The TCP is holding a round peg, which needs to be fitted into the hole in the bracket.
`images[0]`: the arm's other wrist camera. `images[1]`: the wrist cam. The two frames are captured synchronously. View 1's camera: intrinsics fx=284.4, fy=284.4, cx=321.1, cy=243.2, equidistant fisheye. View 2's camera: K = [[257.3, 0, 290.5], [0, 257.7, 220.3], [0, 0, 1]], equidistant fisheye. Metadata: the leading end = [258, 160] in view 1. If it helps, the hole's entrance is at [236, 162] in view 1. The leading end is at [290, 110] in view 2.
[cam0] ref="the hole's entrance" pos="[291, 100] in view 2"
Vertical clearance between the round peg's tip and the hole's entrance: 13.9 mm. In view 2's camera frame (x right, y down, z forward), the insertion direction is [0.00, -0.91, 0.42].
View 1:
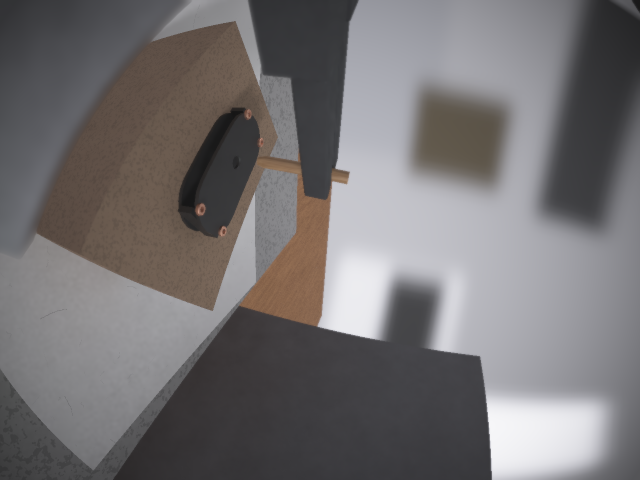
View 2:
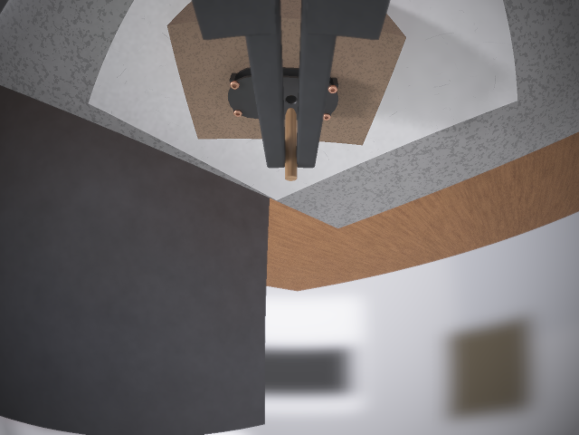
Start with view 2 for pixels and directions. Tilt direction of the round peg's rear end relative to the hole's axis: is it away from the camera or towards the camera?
away
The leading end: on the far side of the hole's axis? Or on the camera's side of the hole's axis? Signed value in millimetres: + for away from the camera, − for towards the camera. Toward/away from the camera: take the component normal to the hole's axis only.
-3.3
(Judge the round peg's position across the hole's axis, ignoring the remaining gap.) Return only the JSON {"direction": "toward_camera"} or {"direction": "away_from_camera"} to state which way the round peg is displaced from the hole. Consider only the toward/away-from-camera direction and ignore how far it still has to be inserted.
{"direction": "toward_camera"}
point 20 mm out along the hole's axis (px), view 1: [271, 165]
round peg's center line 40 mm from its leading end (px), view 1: [340, 176]
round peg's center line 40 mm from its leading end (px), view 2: [290, 171]
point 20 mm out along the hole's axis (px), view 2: [291, 121]
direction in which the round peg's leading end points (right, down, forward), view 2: [0.00, -0.96, 0.29]
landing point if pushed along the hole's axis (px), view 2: [290, 95]
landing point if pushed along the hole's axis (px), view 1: [234, 159]
